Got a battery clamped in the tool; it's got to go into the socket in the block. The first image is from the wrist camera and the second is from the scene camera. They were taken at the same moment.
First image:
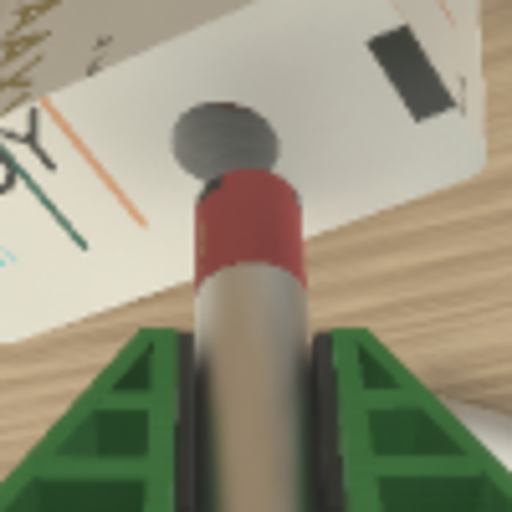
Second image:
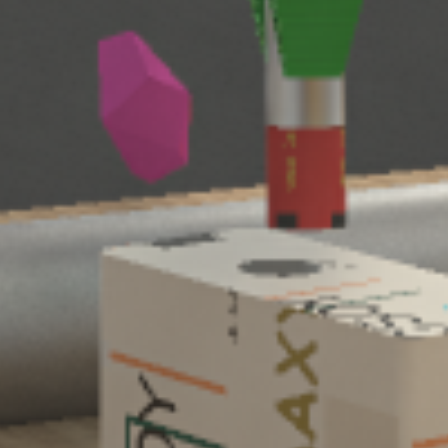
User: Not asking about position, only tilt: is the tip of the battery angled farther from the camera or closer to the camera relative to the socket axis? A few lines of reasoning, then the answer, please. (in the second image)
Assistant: If it were straight, the battery would be seen about 78° from end-on
It's seen about 86° from end-on
Its back end leans 86 - 78 = 8° farther from the camera, so its tip points closer to the camera
Answer: Closer
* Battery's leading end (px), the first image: (248, 205)
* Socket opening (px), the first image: (224, 145)
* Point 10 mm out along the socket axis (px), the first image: (212, 211)
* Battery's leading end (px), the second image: (306, 228)
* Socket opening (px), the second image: (280, 267)
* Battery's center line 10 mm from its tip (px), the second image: (306, 152)
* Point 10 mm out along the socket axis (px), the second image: (281, 192)
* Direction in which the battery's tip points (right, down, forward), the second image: [0.00, 1.00, 0.03]
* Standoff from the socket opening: 4.6 mm
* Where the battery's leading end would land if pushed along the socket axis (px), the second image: (305, 262)
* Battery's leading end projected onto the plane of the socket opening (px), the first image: (252, 176)
